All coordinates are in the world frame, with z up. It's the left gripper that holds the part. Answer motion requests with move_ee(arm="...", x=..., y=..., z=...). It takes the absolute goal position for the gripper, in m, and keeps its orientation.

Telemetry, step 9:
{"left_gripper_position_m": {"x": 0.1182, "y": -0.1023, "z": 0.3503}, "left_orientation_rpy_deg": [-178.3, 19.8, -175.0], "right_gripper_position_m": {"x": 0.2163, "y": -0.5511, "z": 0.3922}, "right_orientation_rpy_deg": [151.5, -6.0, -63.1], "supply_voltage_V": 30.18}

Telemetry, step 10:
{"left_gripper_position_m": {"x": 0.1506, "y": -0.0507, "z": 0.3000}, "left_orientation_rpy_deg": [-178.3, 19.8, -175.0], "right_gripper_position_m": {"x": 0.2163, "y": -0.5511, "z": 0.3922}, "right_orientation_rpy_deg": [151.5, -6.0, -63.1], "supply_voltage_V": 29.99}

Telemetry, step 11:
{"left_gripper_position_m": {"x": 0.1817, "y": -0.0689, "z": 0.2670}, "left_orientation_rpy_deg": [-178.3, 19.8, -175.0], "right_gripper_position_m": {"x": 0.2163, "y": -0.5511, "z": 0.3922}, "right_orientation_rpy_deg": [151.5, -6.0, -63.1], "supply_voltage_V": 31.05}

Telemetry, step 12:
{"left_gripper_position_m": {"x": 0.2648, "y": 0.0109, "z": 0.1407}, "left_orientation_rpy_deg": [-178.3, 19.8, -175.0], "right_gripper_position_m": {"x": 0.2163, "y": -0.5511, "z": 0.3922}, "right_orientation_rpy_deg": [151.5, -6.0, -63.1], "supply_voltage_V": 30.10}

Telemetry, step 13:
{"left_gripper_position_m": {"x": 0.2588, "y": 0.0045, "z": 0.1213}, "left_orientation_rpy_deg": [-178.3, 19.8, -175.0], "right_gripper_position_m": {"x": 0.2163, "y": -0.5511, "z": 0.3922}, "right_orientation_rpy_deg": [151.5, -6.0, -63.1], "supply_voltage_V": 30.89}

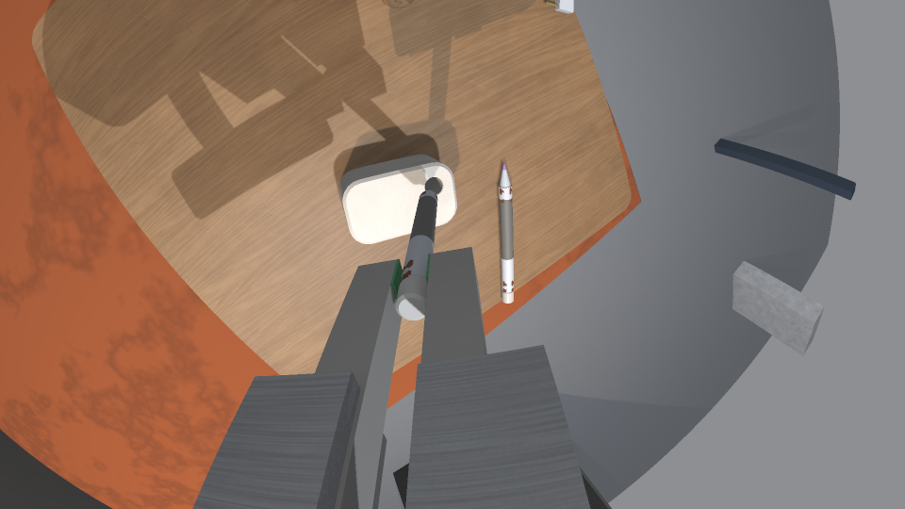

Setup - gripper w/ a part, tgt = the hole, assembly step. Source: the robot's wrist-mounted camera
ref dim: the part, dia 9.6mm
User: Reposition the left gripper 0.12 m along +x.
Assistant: move_ee(arm="left", x=0.3788, y=0.0045, z=0.1213)
